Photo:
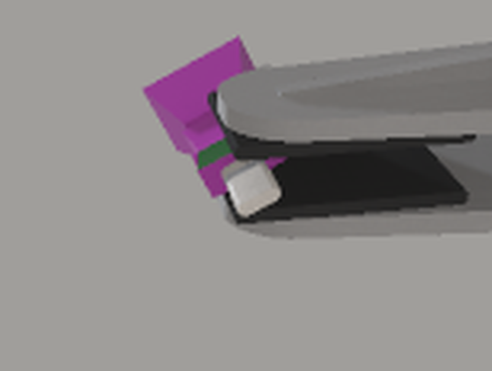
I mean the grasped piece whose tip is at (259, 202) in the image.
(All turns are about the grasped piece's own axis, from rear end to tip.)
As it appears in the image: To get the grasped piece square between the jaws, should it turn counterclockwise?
No
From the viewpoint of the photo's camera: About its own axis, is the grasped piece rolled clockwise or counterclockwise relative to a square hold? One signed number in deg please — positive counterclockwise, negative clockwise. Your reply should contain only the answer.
26
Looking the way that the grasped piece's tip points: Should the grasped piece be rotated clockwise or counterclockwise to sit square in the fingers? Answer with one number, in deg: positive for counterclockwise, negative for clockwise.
26
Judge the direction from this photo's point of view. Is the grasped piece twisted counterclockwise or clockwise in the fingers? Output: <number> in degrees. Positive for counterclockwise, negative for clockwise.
26
